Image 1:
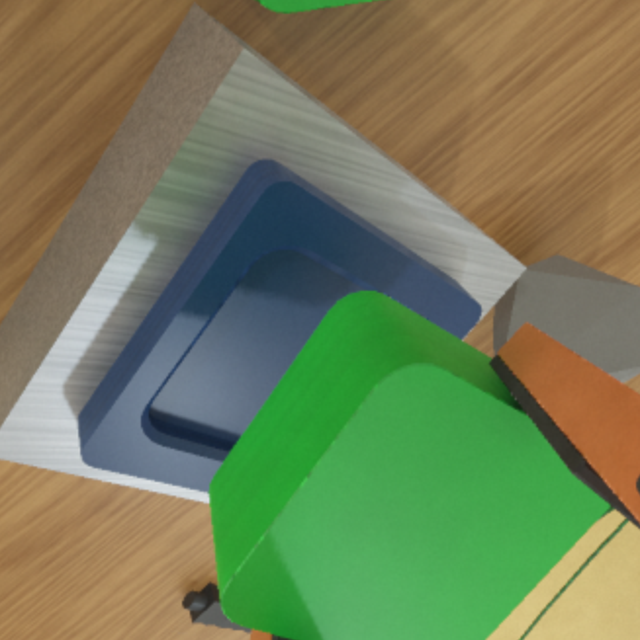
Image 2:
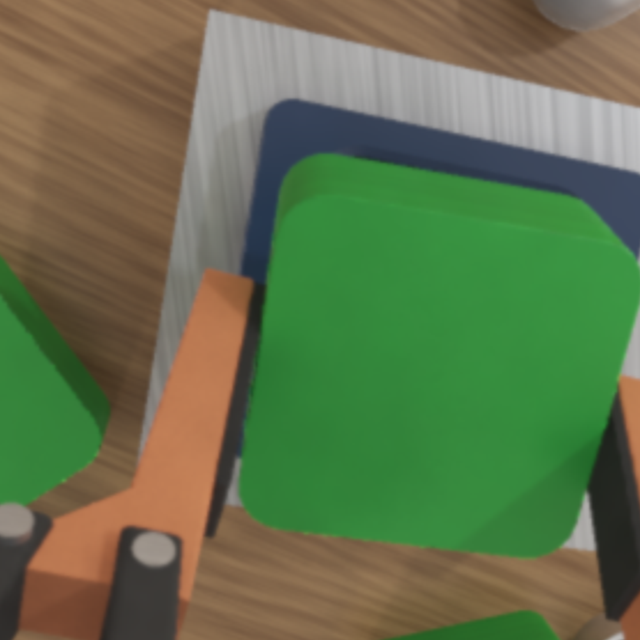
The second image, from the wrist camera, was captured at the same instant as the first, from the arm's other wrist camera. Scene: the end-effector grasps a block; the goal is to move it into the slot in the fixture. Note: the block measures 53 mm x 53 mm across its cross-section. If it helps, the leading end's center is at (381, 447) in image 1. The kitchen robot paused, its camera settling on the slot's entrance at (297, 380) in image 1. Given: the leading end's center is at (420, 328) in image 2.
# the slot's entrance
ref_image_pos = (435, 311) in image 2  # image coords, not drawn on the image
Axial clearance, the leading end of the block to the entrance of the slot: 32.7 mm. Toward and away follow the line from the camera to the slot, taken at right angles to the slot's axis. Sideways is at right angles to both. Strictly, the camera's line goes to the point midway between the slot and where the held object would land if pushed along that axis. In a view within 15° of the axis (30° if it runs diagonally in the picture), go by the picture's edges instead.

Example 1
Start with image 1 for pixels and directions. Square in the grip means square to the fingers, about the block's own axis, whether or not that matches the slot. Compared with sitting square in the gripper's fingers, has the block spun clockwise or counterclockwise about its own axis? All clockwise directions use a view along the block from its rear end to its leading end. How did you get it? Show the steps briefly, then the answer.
Across its leading end, its midline runs from (307, 542) to (464, 341)
Square in the fingers, that would run from (297, 538) to (474, 348)
So it's rolled about 6° counterclockwise
So: counterclockwise
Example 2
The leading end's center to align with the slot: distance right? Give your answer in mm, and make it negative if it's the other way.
-8.7
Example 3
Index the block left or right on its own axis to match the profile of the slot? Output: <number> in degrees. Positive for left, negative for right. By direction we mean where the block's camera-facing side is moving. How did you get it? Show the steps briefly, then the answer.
Across its leading end, its midline runs from (307, 542) to (464, 341)
Matched to the slot, that would run from (304, 541) to (467, 343)
So it's rolled about 2° left
So: -2
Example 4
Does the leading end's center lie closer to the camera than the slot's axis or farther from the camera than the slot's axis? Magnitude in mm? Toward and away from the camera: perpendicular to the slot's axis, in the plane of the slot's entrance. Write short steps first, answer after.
Image 1: leading end at (381, 447), slot at (297, 380)
Image 2: leading end at (420, 328), slot at (435, 311)
Let g be the gap along the axis, d the offset away from image 1's camera, and s the offset to the right in image 1
s ≈ 8.7 mm
In image 1 it looks 19.5 mm out along the axis: 0.7 g + 0.71 d - 0.03 s = 19.5
In image 2 it looks 3.8 mm across the axis (down is positive): -1.0 d - 0.08 s = 3.8
Solving: g = 32.8 mm, d = -4.5 mm
So: closer, 4.5 mm
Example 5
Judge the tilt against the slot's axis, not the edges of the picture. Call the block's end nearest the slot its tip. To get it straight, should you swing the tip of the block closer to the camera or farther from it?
closer
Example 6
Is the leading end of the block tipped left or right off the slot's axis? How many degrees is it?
right, 3°
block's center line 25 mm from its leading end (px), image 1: (428, 538)
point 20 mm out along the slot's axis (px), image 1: (327, 437)
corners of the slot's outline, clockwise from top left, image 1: (275, 241), (439, 334), (312, 479), (136, 432)
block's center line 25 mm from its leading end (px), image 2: (436, 388)
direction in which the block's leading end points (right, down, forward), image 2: [-0.10, -0.40, 0.91]
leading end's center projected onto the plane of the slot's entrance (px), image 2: (388, 301)
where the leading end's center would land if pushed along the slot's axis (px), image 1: (323, 350)
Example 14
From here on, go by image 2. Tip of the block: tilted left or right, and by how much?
Right by 6°
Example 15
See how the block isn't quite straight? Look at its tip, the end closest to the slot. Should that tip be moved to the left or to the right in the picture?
Left
